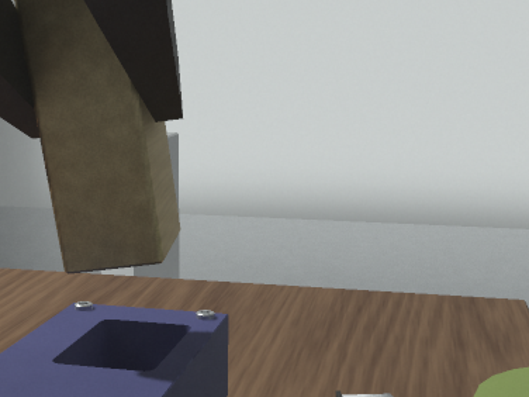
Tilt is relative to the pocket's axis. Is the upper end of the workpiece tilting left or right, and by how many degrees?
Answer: Left, 8 degrees
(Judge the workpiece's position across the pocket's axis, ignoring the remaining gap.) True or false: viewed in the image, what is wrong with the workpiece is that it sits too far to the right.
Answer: True
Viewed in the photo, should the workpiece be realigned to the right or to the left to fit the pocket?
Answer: Left
